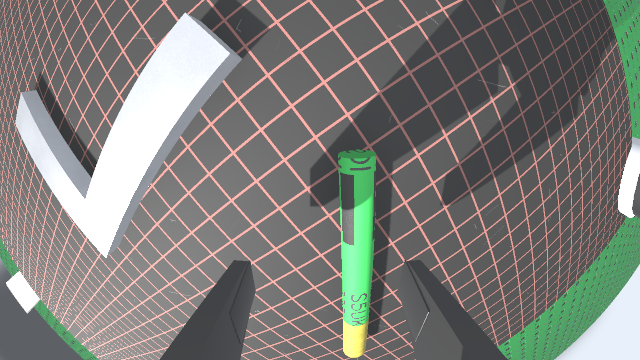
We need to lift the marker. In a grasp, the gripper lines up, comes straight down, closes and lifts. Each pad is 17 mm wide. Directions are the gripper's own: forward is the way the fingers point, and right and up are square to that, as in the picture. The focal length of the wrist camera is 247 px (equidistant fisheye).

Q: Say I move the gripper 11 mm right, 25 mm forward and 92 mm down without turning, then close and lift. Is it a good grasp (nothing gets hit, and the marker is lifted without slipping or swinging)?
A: Yes.

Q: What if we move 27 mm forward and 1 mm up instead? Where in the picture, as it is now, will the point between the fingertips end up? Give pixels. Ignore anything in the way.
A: (326, 240)
